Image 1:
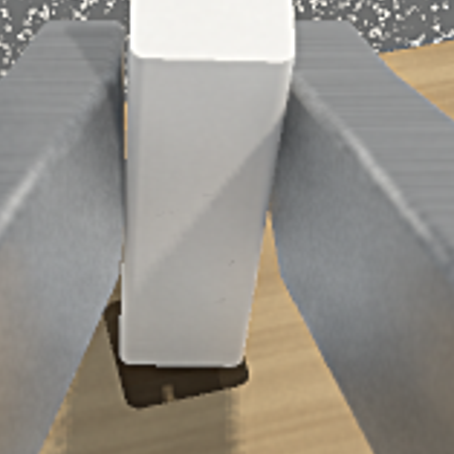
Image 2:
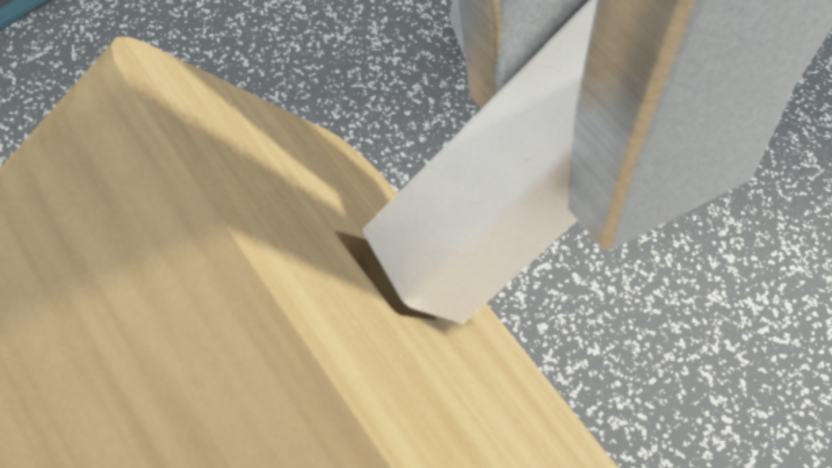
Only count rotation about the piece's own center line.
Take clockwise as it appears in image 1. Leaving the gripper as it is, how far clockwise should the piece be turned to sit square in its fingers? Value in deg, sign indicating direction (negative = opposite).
0
